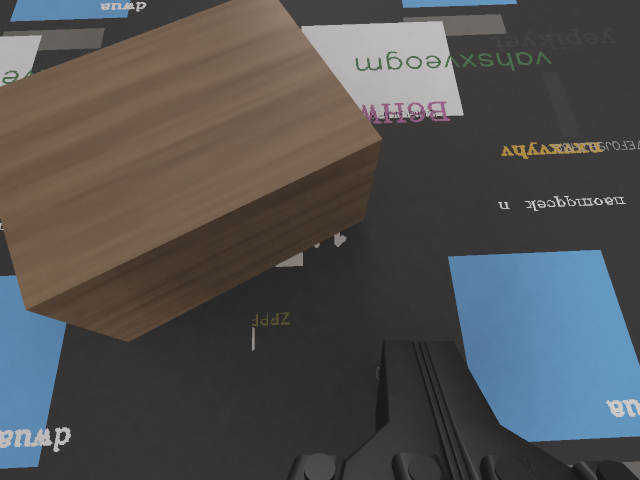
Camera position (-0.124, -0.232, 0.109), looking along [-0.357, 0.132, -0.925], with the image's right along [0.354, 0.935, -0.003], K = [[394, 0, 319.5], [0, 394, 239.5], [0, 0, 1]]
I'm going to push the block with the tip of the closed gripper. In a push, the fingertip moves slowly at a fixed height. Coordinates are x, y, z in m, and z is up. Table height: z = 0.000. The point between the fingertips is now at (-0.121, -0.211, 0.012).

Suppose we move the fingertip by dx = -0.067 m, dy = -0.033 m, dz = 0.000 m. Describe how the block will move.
It slides along with almost no turn.

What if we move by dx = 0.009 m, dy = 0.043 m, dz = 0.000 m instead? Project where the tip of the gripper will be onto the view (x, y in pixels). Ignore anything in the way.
(593, 350)

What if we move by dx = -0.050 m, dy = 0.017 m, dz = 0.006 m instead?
(391, 173)

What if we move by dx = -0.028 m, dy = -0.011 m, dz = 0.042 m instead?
(327, 214)
